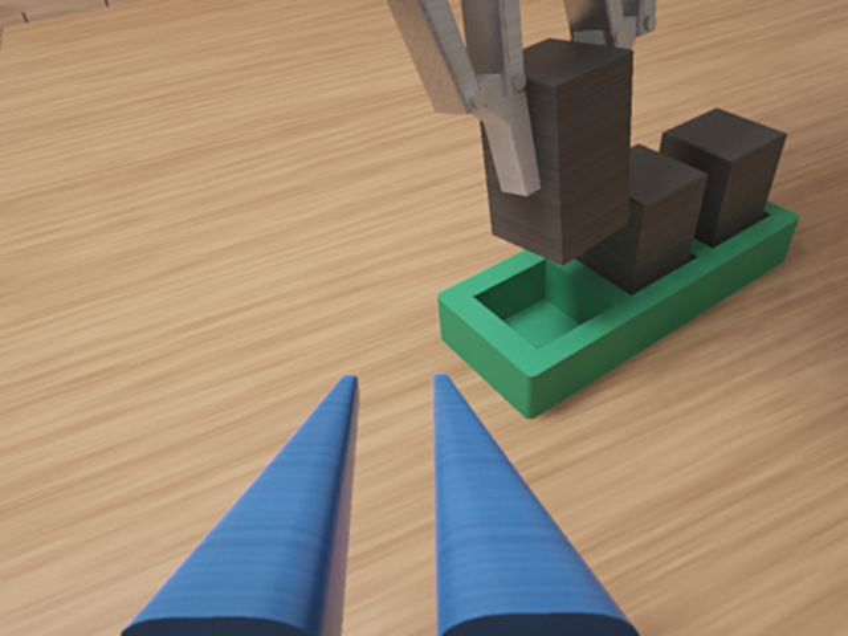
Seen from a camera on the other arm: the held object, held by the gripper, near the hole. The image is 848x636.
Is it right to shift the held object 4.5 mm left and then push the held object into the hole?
No. Tilt the held object's rear end 5.1° right and 3.8° to the near side, pivoting on its tip. Twist it 5.2° clockwise, as seen from its rear end. Then make that move, and slide it straight in.
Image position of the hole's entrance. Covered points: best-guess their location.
(542, 300)
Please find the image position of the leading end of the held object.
(558, 230)
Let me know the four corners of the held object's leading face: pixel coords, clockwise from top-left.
(494, 235), (555, 200), (625, 225), (562, 266)
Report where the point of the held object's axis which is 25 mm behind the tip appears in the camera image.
(556, 165)
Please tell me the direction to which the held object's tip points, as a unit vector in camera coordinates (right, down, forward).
[0.16, 0.79, 0.60]
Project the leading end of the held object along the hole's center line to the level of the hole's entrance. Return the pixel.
(554, 299)
